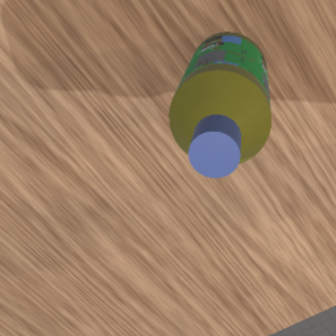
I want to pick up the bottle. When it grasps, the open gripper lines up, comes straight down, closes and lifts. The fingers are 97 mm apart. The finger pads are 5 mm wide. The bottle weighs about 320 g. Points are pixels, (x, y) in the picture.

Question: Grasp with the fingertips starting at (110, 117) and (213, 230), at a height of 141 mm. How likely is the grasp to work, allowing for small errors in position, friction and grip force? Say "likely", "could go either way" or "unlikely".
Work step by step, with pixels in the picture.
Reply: Way in: clear.
Between the pads: nothing. They close 27 mm to the side of it.
Answer: unlikely
